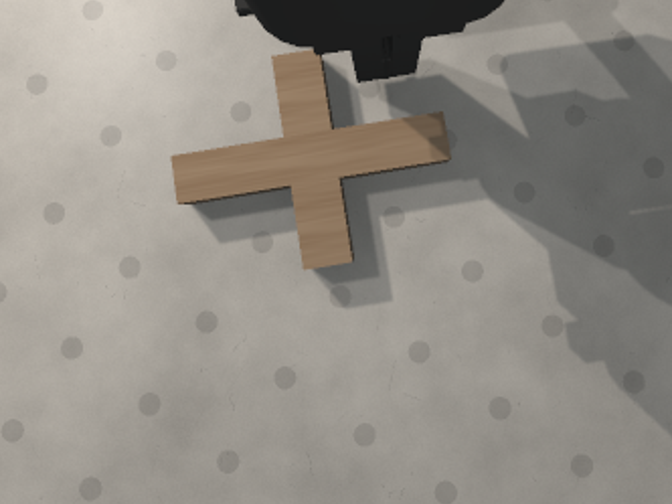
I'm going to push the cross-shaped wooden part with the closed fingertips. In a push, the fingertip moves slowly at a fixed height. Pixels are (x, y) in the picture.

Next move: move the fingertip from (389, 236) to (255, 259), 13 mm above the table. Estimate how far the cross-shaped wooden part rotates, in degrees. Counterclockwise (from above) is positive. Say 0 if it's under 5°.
-47
